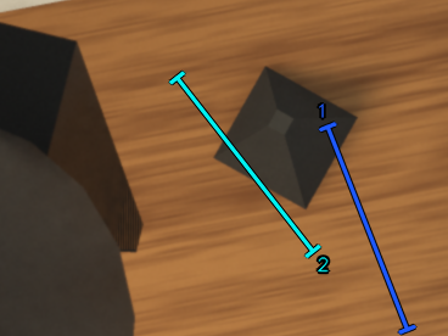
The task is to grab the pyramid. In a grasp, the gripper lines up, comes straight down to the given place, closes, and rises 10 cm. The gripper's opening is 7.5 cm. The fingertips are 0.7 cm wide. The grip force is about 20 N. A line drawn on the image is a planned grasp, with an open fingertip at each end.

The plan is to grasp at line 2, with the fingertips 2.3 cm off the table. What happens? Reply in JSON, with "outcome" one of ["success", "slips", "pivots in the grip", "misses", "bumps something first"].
{"outcome": "misses"}
